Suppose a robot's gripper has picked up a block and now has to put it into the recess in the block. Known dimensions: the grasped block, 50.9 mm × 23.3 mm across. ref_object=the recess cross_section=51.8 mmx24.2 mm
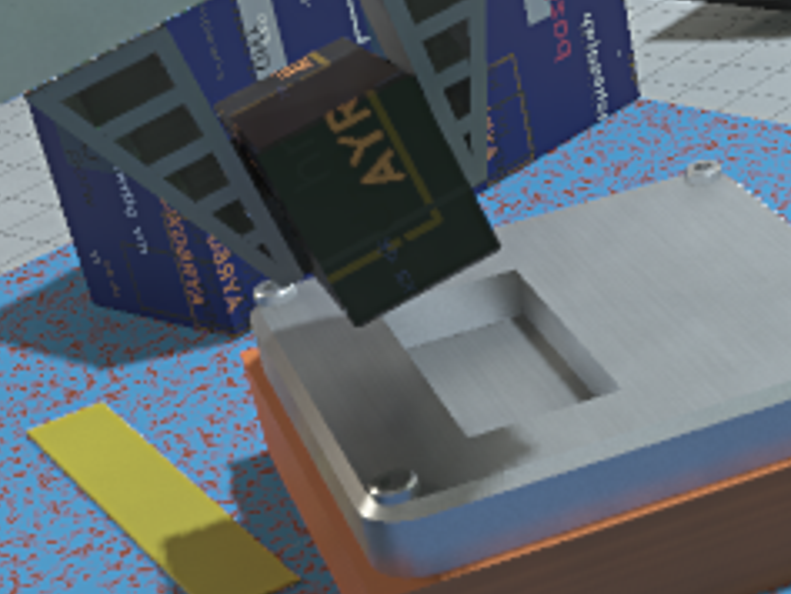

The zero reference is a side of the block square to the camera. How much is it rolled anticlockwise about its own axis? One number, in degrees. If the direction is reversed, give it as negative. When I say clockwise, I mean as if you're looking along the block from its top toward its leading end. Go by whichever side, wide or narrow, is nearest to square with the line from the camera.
4.4
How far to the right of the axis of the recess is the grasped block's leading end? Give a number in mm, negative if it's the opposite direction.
-11.3
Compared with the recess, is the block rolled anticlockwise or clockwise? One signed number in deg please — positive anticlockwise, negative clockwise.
-0.5
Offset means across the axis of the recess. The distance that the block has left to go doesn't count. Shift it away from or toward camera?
Away
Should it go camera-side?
No.
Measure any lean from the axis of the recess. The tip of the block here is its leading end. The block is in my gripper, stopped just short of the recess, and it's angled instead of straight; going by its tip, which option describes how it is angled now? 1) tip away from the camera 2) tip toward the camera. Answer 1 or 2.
2
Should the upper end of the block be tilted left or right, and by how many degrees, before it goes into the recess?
Right, 15.4 degrees
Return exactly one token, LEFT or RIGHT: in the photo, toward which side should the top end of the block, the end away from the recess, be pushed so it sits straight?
RIGHT
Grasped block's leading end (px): (396, 256)
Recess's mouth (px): (493, 347)
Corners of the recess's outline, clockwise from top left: (376, 308), (515, 269), (622, 389), (467, 437)
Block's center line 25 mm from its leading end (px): (313, 106)
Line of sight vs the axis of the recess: 64.3°
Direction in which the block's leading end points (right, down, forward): [0.39, 0.81, 0.44]
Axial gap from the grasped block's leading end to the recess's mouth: 19.3 mm
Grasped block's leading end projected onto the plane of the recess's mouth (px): (422, 369)
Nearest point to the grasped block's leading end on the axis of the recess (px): (468, 234)
